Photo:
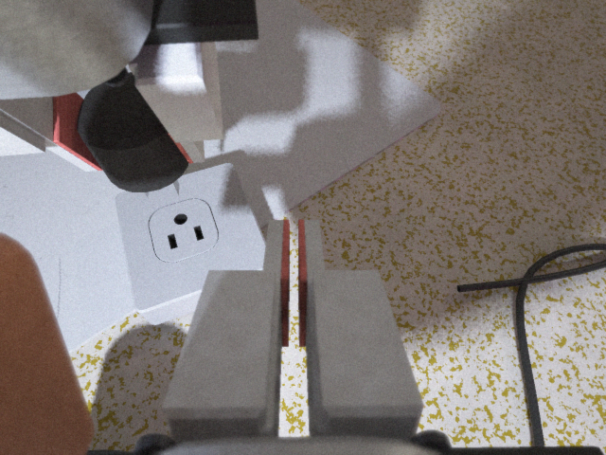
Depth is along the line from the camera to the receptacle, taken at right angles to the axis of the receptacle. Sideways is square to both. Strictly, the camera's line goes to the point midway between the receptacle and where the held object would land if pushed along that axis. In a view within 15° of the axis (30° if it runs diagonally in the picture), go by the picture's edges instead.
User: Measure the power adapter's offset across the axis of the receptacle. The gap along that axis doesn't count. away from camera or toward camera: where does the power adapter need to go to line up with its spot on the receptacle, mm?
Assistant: toward camera, 7.7 mm
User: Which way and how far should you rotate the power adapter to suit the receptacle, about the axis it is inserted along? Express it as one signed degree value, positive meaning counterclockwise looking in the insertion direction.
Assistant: +15°
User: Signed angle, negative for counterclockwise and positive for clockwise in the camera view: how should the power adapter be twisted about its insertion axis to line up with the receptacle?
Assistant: -15°
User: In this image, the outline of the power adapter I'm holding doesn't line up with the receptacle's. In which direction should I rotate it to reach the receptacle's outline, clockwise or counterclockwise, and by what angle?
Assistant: Counterclockwise, 15°.
